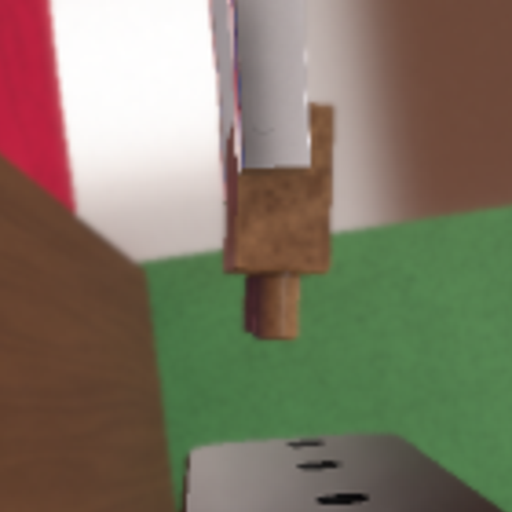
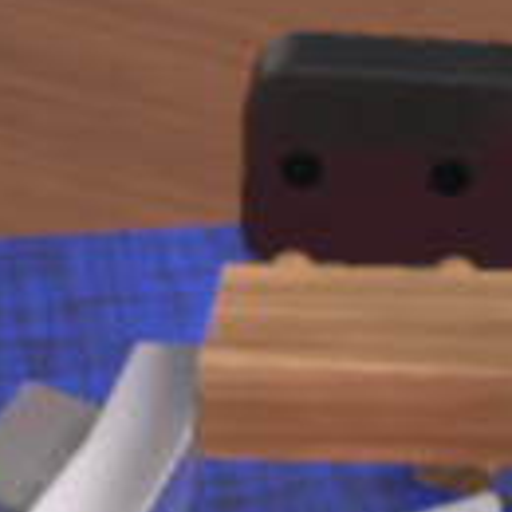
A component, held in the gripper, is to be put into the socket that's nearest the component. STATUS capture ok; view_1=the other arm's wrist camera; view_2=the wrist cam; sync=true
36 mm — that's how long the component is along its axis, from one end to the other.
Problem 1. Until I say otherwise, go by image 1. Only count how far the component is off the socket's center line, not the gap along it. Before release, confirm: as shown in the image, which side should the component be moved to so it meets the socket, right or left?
Right
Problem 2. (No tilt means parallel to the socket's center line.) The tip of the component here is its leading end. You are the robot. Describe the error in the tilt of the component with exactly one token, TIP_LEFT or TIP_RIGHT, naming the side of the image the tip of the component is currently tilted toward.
TIP_LEFT
